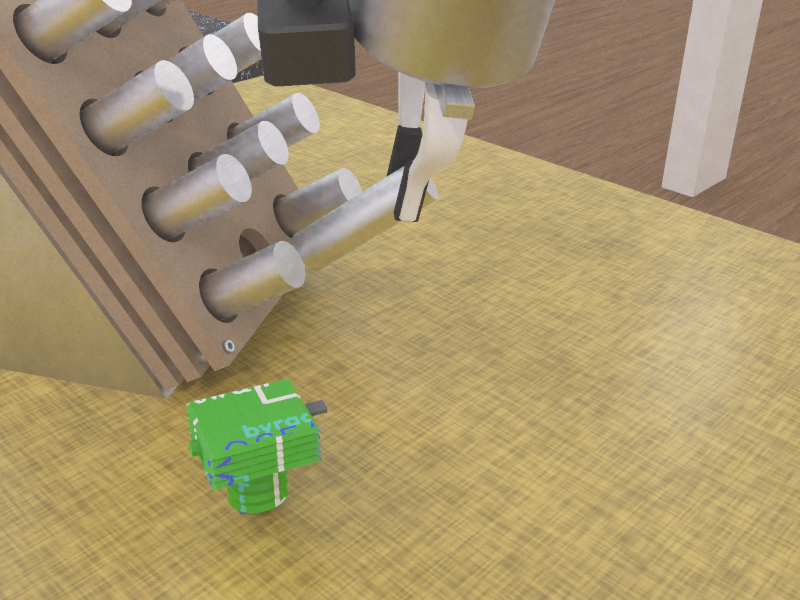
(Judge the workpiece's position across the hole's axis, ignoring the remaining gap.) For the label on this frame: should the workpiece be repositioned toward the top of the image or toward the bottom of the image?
Top

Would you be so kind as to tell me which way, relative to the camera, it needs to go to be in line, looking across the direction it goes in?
Toward the camera

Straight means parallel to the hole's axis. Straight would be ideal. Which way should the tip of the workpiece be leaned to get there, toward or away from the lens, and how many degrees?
Away from the lens, 8°

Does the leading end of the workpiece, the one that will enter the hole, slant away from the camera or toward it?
toward

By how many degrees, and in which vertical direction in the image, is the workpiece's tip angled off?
7° down

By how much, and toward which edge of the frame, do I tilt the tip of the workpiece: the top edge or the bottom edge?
7° toward the top edge

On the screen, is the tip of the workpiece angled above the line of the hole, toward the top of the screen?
No
